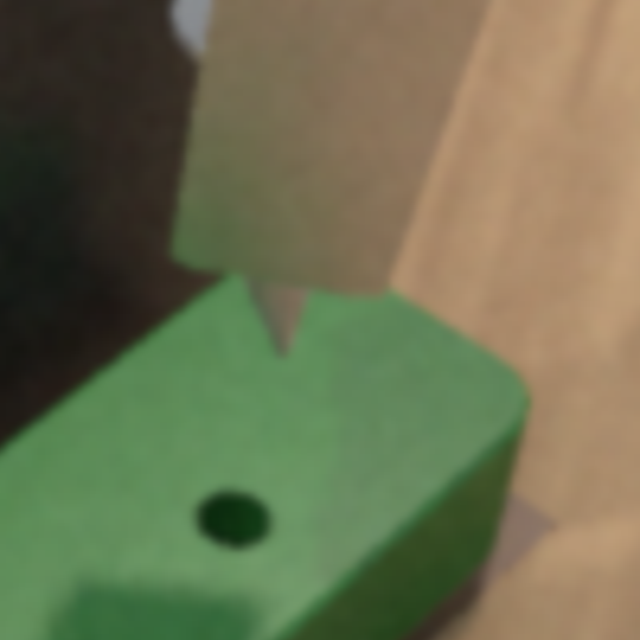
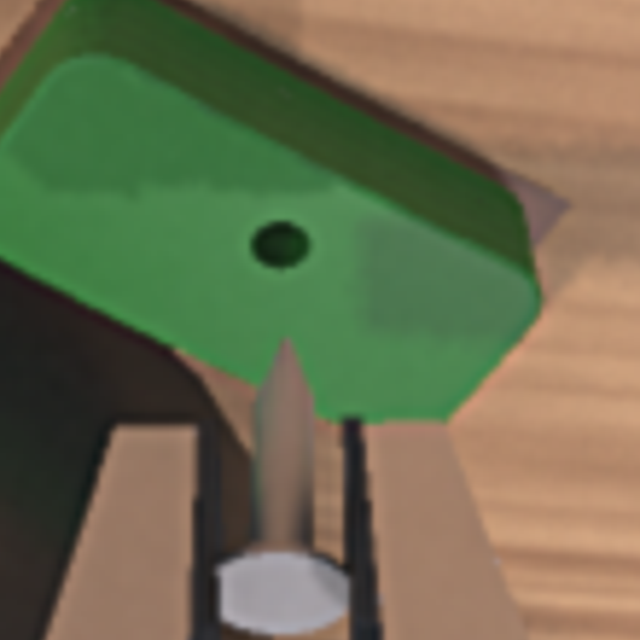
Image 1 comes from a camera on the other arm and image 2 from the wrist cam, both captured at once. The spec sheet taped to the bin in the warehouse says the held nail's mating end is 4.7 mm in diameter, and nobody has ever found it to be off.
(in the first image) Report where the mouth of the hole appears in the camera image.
(233, 519)
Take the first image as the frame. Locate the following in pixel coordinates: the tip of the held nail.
(282, 355)
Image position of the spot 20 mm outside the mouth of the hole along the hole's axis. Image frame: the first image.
(267, 303)
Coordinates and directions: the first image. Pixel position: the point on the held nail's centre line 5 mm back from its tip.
(279, 295)
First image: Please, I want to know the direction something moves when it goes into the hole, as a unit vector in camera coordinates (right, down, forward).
[-0.12, 0.64, 0.76]
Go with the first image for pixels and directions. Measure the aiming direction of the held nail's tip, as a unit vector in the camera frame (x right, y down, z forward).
[0.03, 0.68, 0.74]
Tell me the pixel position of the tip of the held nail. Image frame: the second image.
(286, 340)
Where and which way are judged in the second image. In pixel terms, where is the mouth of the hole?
(280, 245)
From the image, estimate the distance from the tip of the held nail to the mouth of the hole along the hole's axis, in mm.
16.2 mm
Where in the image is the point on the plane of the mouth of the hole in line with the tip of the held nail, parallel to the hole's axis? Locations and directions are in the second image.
(285, 232)
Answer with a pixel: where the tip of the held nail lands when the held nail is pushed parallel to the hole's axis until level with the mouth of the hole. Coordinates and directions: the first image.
(254, 527)
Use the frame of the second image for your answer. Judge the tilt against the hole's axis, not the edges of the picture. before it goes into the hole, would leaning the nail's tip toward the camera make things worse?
yes
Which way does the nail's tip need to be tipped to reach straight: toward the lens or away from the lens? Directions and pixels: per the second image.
Away from the lens, by 9°.
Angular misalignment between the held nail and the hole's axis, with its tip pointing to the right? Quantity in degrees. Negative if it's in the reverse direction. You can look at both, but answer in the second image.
2
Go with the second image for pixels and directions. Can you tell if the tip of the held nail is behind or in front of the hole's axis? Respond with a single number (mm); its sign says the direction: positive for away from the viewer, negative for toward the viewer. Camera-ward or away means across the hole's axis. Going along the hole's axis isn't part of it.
-1.5
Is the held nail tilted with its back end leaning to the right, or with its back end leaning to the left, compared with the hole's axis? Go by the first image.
left
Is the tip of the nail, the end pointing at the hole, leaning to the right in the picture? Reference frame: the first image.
Yes
